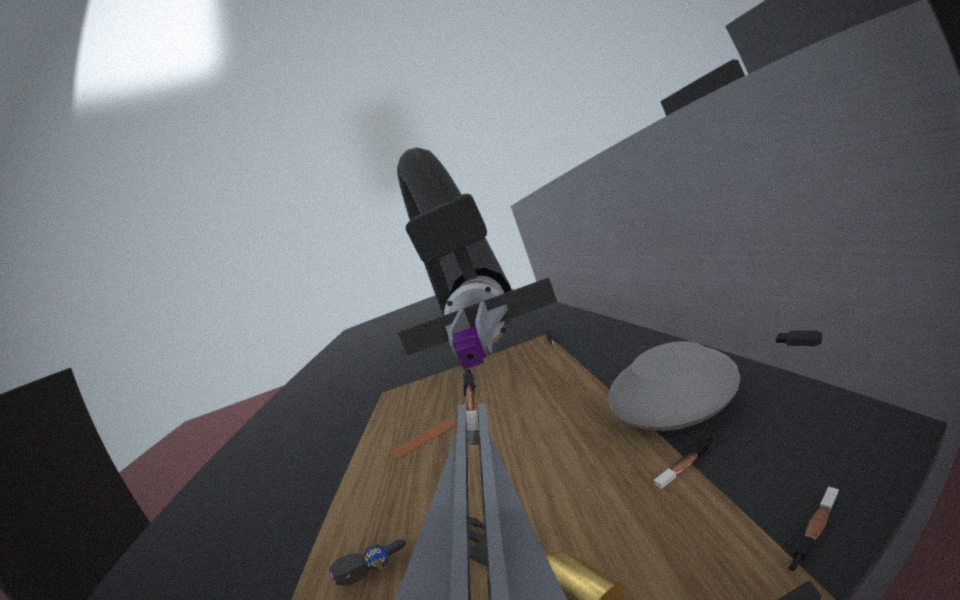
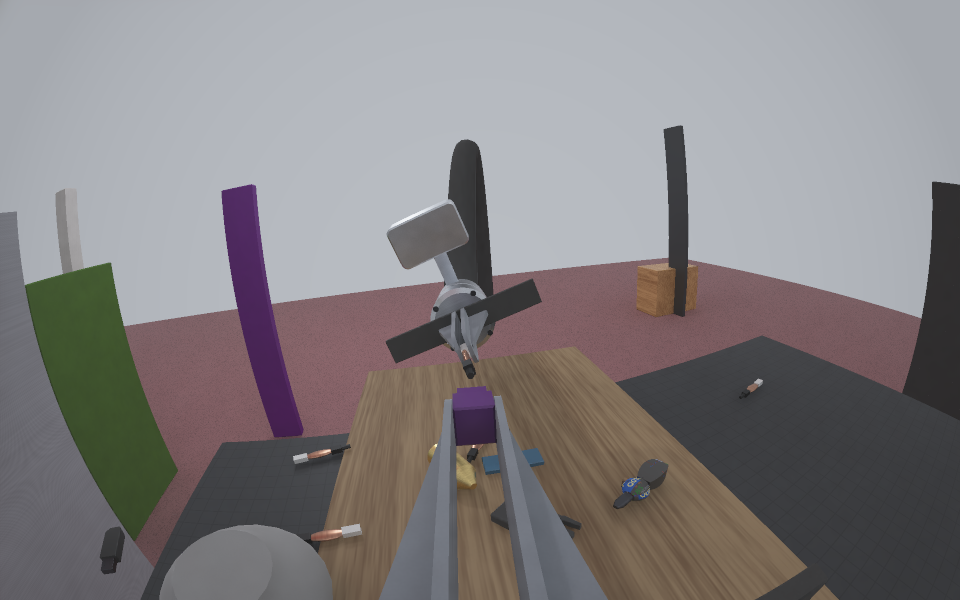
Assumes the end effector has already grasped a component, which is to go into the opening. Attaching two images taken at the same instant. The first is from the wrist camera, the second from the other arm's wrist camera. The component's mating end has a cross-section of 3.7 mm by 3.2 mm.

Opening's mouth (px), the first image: [469, 357]
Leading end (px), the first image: [467, 372]
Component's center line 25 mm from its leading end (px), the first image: [470, 399]
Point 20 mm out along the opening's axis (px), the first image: [470, 374]
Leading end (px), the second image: [470, 375]
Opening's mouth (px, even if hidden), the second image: [472, 400]
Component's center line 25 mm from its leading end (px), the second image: [467, 360]
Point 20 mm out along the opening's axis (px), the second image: [470, 383]
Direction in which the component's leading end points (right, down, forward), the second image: [0.09, 0.11, -0.99]
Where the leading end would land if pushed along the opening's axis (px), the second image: [472, 393]
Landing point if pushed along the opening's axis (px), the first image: [467, 352]
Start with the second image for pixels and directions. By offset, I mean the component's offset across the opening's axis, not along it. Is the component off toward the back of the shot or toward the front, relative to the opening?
Toward the front
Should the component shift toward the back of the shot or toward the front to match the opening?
Toward the back
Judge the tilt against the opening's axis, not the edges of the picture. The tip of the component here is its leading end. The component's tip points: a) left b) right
b
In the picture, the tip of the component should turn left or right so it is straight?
left
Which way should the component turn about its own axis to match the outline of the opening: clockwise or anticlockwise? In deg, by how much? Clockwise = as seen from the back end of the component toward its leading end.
Unclear from this view: somewhere between 12° anticlockwise and 41° anticlockwise. I'd look again from closer, or from another side.
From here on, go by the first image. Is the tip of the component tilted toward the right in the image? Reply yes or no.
no
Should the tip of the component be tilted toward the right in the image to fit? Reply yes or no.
yes
